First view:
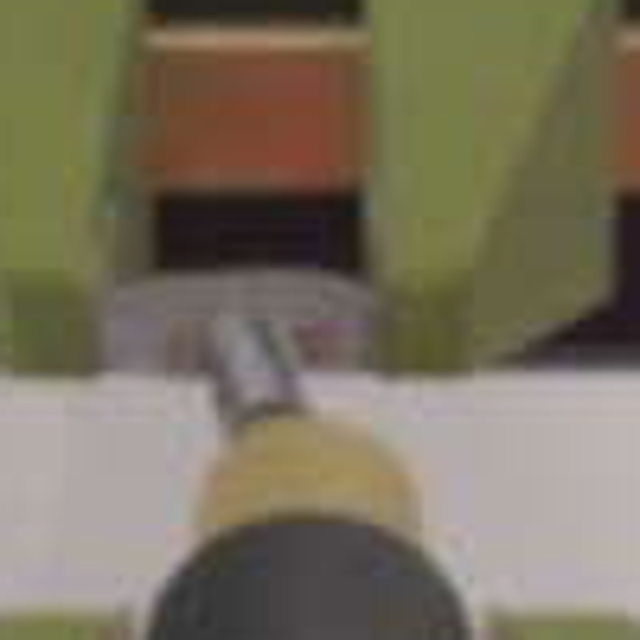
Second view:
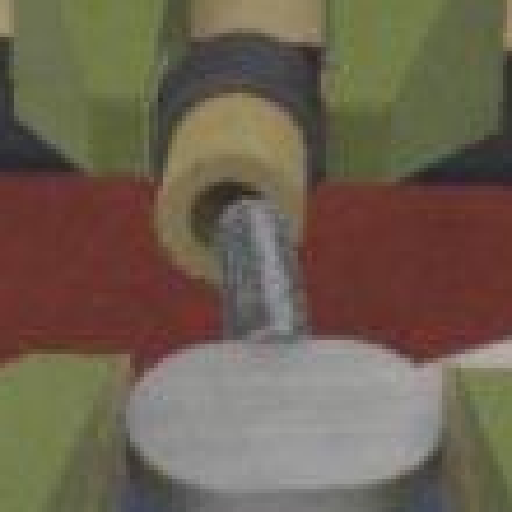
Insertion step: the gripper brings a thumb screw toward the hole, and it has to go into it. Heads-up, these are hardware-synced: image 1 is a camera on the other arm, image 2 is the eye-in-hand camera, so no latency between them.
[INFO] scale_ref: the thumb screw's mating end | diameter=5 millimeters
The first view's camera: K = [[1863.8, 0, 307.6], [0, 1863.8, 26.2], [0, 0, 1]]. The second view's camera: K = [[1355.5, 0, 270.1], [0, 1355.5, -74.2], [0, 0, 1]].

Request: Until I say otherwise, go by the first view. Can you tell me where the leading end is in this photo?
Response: (273, 440)
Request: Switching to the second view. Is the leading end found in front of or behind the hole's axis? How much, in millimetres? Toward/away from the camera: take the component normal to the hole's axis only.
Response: 2 mm in front
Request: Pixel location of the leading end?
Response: (252, 230)
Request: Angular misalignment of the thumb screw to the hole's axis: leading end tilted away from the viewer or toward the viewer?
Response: Toward
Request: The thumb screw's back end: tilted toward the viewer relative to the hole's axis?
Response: No
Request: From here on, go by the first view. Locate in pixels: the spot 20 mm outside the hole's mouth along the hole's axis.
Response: (308, 346)
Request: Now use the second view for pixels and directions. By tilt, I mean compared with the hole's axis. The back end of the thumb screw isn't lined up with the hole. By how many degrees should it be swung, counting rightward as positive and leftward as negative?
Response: -8°
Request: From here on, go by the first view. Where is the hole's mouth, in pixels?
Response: (308, 517)
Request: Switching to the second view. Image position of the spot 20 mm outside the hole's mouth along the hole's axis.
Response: (211, 373)
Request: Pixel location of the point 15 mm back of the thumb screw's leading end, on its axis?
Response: (275, 372)
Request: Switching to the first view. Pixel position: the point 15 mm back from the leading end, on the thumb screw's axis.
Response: (245, 349)
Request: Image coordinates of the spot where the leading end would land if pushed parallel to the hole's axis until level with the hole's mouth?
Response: (271, 487)
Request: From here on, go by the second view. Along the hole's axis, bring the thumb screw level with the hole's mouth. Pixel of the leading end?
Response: (254, 199)
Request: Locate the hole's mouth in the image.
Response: (230, 219)
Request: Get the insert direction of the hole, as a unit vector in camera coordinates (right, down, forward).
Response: [0.02, -0.23, 0.97]
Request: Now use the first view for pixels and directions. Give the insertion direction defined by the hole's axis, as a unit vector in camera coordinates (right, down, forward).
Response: [0.00, 0.23, -0.97]
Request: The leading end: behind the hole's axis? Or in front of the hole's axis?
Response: In front
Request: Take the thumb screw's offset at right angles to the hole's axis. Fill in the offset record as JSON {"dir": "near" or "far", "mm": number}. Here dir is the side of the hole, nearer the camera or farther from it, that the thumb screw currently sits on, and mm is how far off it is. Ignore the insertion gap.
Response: {"dir": "near", "mm": 2}
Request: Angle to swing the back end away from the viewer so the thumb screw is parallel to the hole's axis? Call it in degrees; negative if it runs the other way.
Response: -6
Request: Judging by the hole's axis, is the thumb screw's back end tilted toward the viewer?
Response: No
